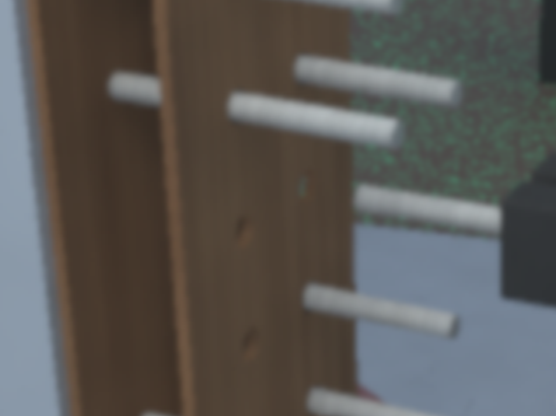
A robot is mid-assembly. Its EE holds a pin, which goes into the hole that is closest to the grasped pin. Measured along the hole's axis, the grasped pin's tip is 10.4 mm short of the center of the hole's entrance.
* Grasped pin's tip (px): [360, 198]
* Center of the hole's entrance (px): [307, 186]
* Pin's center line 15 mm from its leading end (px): [441, 211]
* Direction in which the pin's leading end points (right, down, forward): [-0.94, -0.19, 0.29]
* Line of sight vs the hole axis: 62.5°
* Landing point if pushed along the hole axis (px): [307, 187]
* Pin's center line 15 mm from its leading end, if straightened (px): [439, 212]
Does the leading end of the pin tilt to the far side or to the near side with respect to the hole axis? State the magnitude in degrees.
Near side, 2.7°
